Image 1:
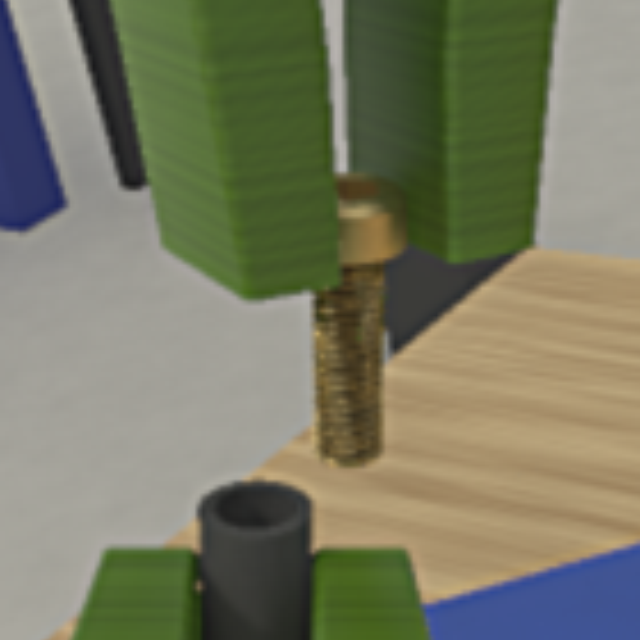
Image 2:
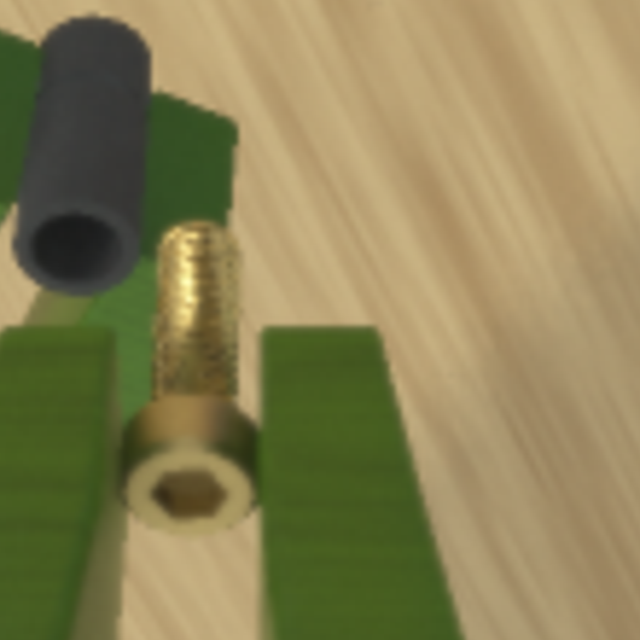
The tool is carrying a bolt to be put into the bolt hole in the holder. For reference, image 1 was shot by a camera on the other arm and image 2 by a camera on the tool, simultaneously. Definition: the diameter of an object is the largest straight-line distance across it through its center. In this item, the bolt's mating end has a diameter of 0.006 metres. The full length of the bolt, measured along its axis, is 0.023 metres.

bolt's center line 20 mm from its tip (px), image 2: (191, 456)
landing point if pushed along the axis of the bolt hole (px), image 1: (348, 474)
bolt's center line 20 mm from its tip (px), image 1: (348, 229)
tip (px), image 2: (200, 250)
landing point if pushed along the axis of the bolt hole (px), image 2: (201, 231)
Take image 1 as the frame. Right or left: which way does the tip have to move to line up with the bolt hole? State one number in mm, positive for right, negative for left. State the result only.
-7.7
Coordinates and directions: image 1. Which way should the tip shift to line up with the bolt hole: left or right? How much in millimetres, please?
left, 7.7 mm
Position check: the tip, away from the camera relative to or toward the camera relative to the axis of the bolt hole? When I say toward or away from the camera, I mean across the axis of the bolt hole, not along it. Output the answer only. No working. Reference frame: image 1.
away
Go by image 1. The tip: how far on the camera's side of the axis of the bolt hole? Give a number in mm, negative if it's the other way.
-5.4
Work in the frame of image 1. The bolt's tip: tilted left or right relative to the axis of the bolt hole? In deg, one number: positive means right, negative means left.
0
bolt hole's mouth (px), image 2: (76, 248)
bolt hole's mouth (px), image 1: (255, 507)
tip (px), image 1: (348, 452)
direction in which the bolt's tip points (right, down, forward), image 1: [0.01, 0.91, 0.41]
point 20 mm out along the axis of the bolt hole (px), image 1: (251, 279)
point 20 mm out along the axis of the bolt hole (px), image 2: (56, 449)
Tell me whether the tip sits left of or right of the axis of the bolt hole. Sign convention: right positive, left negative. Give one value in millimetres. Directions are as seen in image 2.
9.1
